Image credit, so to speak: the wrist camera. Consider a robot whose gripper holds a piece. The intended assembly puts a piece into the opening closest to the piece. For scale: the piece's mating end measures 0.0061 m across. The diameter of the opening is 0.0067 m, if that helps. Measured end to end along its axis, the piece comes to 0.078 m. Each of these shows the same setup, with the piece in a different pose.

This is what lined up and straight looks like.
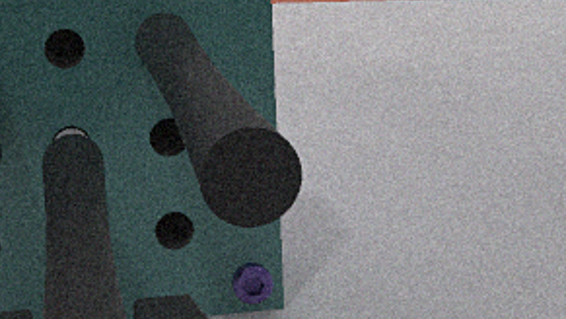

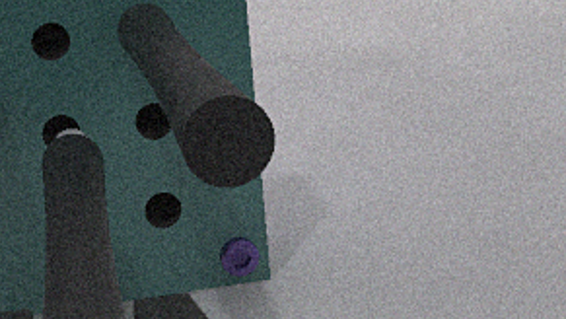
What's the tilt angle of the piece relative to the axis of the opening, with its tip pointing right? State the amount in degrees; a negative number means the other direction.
2
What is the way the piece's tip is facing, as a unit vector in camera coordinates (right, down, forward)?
[-0.08, -0.13, 0.99]

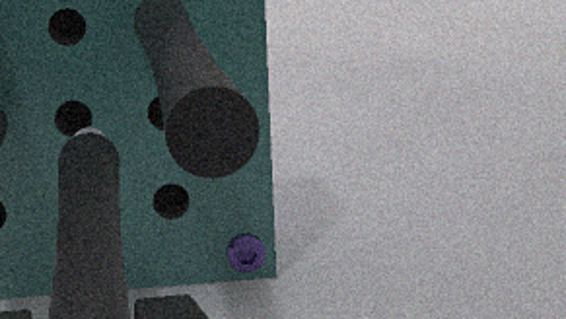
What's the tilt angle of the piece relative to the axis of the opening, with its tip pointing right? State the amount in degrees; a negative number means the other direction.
0
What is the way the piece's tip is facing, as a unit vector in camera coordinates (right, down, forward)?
[-0.04, -0.13, 0.99]

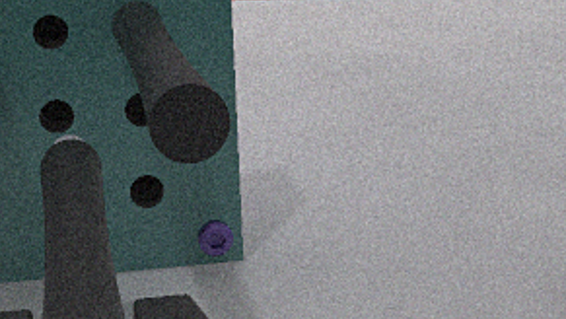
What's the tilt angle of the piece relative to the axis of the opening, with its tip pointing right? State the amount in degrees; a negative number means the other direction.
0
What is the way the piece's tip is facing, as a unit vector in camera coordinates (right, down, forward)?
[-0.09, -0.11, 0.99]

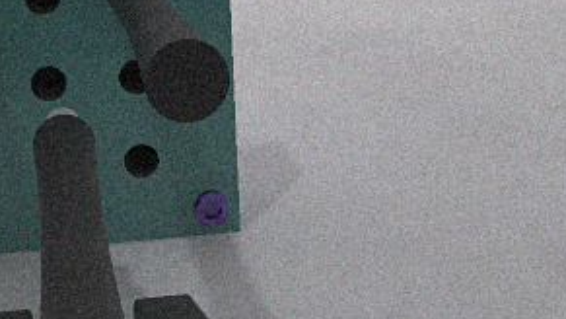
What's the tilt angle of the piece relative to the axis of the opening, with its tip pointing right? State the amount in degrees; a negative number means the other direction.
-1
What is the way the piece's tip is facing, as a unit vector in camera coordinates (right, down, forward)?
[-0.10, -0.18, 0.98]

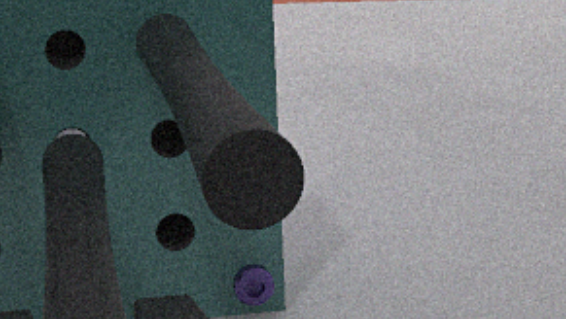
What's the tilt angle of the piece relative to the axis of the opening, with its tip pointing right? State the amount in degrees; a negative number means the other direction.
0
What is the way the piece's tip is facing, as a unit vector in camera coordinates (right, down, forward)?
[-0.08, -0.13, 0.99]

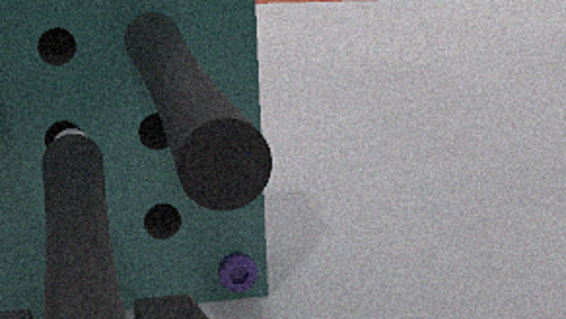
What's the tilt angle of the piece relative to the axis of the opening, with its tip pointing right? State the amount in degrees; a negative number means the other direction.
0
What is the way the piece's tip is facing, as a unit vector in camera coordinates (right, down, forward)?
[-0.08, -0.13, 0.99]
